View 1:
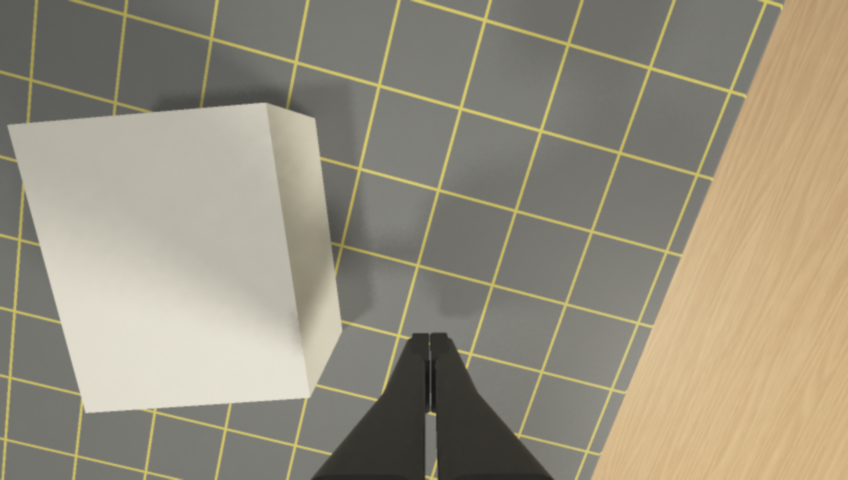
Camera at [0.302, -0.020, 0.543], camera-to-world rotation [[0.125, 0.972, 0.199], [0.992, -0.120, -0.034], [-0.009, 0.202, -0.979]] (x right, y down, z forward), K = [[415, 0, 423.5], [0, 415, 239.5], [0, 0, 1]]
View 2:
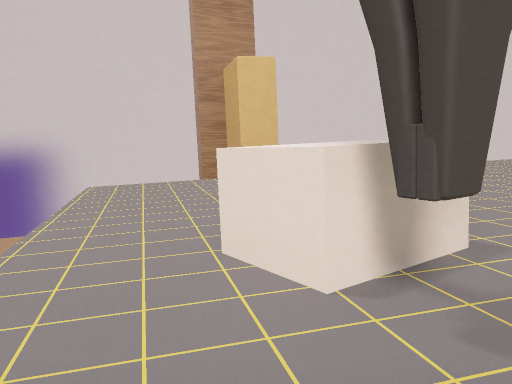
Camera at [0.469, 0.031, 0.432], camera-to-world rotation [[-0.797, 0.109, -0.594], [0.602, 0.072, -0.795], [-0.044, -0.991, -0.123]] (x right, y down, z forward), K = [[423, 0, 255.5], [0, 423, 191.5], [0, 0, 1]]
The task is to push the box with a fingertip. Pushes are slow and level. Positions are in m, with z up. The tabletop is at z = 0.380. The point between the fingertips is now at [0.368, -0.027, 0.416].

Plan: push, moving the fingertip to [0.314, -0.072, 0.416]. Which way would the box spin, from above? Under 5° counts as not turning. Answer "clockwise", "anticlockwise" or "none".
anticlockwise

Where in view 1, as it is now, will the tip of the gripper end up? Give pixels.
[265, 213]

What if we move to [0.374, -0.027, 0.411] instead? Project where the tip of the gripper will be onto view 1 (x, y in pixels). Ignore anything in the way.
[431, 365]

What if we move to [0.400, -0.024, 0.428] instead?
[452, 464]

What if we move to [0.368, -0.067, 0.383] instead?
[333, 329]

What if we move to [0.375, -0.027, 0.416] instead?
[432, 375]
